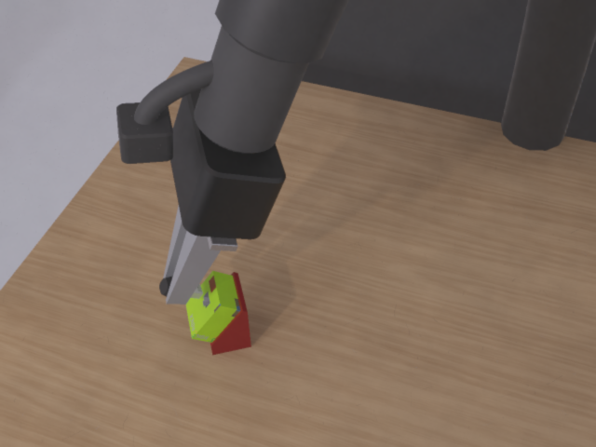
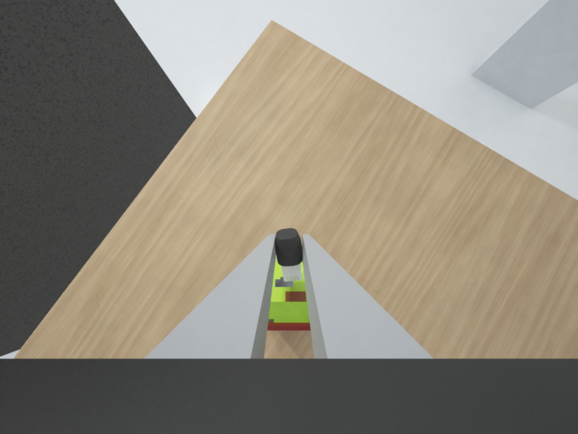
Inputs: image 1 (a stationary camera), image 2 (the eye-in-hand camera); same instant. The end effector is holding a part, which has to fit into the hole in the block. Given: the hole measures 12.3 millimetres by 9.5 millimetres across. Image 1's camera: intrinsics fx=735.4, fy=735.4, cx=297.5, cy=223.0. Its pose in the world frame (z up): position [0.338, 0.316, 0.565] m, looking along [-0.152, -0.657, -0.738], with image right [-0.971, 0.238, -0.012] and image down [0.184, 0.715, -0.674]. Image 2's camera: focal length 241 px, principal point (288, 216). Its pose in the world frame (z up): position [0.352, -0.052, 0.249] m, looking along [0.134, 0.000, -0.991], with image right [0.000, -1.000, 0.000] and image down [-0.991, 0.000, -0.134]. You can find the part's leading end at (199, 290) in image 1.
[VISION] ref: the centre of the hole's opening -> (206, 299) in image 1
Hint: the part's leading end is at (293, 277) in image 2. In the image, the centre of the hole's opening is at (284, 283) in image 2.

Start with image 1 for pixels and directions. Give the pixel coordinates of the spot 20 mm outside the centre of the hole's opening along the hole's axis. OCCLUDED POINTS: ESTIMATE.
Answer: (185, 294)

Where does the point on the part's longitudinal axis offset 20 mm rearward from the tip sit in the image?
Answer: (178, 288)

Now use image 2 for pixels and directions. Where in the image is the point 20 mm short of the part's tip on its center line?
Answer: (289, 252)

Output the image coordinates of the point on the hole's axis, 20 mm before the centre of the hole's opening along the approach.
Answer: (283, 259)

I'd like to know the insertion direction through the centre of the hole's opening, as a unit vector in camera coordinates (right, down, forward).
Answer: [0.00, 0.88, 0.48]

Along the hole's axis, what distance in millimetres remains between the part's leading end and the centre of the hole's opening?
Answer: 7.2 mm

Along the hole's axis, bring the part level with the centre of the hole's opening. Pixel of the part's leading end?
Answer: (293, 285)

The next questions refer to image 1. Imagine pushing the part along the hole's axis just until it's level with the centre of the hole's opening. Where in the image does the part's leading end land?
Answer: (207, 292)

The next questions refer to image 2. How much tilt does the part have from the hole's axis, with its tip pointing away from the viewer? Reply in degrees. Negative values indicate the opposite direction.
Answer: -1

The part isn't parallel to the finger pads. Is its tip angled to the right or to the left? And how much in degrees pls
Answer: 7 deg right

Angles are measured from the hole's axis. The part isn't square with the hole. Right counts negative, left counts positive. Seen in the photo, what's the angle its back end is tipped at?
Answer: 7°

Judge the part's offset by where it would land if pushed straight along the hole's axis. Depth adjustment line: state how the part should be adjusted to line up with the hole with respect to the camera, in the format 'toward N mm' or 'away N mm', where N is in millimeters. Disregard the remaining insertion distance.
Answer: away 2.4 mm

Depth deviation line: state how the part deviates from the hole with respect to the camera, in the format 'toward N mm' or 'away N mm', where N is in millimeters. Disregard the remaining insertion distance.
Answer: toward 2.4 mm

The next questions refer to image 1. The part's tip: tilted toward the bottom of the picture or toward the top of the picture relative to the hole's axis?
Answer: up

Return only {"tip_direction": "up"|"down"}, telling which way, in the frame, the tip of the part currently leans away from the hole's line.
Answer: {"tip_direction": "up"}
